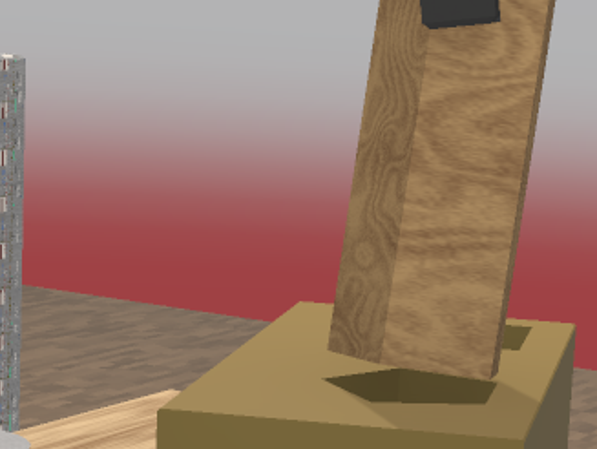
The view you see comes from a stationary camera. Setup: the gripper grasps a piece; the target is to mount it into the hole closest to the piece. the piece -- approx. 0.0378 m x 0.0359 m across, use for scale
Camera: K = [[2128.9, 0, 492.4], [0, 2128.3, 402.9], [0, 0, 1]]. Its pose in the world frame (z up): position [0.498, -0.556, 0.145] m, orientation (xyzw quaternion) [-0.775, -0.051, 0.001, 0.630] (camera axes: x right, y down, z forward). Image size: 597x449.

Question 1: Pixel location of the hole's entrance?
[415, 386]
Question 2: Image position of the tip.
[419, 364]
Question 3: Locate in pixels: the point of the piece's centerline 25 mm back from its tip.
[437, 247]
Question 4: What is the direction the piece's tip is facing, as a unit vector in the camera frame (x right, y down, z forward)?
[-0.15, 0.99, 0.07]
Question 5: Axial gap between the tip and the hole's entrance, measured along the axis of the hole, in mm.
4 mm
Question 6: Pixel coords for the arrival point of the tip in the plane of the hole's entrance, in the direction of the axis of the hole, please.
[418, 383]
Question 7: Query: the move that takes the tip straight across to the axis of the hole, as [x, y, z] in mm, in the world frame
[-0.2, -3.4, 0.0]
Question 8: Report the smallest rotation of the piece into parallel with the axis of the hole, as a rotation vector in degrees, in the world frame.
[8, -5, 0]
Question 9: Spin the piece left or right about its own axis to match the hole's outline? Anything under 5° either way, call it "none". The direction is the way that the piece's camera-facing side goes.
none
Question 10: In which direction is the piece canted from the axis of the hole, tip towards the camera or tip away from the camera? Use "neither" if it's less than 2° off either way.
Towards
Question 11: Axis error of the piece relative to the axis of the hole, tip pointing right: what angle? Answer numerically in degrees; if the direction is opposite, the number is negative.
-5
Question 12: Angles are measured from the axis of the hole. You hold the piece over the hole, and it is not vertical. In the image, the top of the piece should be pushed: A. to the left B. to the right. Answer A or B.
A
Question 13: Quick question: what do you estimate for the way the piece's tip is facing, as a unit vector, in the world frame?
[-0.08, -0.14, -0.99]
